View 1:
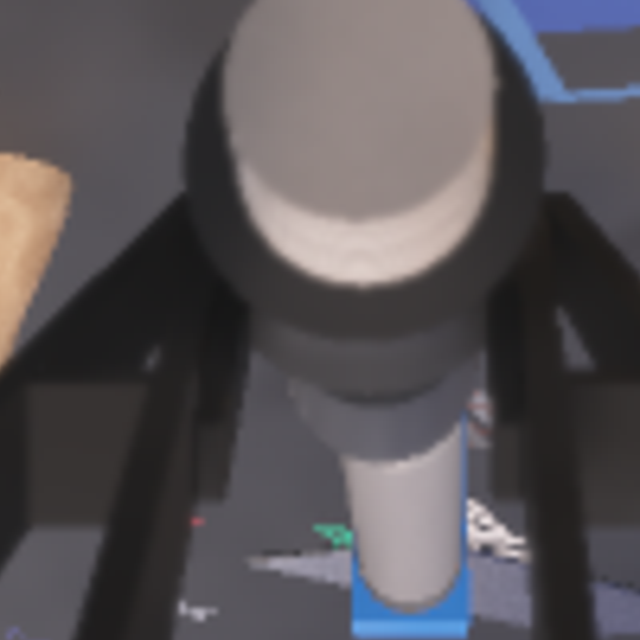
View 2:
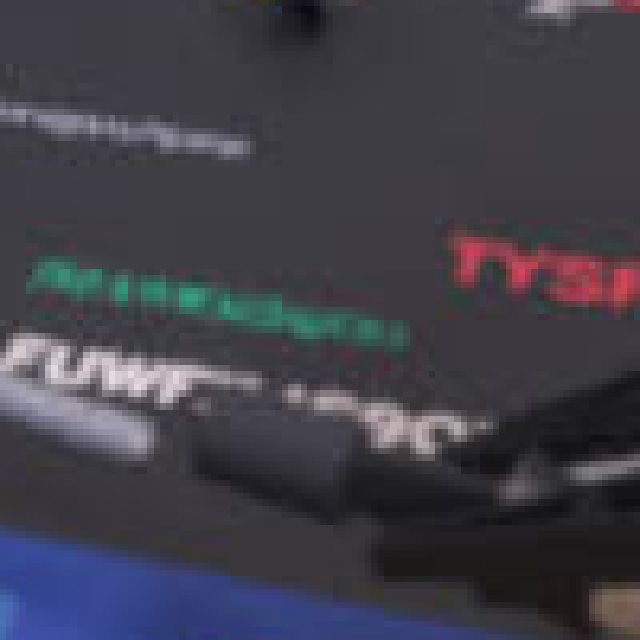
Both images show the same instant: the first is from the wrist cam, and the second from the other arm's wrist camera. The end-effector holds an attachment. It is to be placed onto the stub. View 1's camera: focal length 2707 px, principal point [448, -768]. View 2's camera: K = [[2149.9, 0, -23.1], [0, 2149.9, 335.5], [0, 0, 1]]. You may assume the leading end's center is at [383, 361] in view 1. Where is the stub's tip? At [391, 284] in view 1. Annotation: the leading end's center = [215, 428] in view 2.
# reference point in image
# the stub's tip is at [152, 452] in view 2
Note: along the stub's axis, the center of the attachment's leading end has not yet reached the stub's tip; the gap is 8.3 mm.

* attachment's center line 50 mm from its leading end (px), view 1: [364, 147]
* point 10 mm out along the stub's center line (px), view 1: [388, 248]
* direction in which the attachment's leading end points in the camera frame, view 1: [0.00, 0.57, 0.83]
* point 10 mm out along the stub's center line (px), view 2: [224, 478]
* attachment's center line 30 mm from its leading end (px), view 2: [448, 508]
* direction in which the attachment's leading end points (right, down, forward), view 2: [-0.85, -0.29, 0.44]
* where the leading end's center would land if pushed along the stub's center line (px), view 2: [154, 407]
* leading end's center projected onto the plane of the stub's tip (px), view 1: [385, 387]
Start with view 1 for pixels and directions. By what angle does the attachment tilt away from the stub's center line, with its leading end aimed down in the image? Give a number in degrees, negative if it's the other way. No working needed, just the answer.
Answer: 0
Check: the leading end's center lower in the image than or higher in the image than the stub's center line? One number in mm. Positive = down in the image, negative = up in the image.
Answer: 6.9
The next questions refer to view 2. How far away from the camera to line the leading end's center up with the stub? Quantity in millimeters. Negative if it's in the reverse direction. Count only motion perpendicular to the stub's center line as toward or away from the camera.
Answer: 4.3
